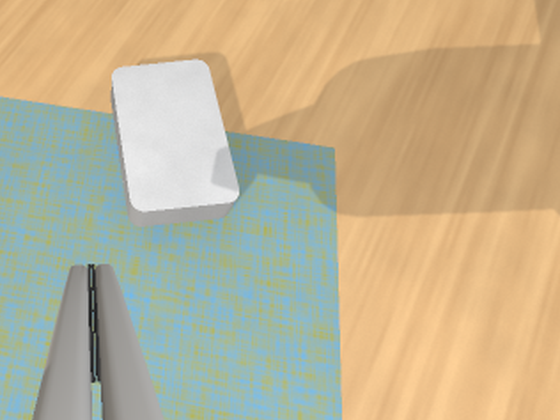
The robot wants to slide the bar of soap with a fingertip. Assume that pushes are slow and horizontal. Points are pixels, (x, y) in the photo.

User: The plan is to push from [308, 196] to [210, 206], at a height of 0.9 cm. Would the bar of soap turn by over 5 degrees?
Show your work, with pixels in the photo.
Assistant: In the photo, it goes mostly left.
The center of mass is at [169, 140].
The push's line passes below the center of mass.
Pushing left, below the center of mass, turns it clockwise.
Answer: Yes
